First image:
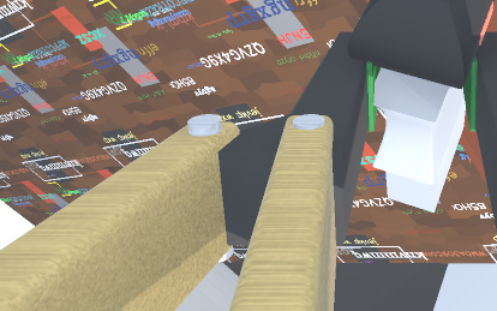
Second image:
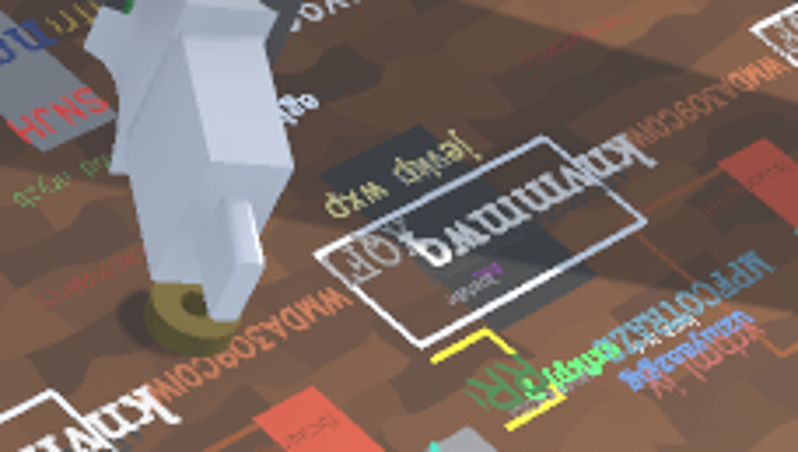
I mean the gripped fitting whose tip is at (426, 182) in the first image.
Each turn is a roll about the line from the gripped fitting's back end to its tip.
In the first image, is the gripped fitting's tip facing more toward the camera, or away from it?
away
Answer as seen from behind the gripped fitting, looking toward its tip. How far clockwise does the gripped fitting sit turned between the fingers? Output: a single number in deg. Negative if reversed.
+18.6
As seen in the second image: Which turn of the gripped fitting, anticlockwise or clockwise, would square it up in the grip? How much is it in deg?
clockwise, 18.6°
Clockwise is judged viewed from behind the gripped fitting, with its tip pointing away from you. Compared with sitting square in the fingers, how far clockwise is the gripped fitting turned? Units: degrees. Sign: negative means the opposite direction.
+18.6
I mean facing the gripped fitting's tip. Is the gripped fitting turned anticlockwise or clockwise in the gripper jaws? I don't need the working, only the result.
anticlockwise
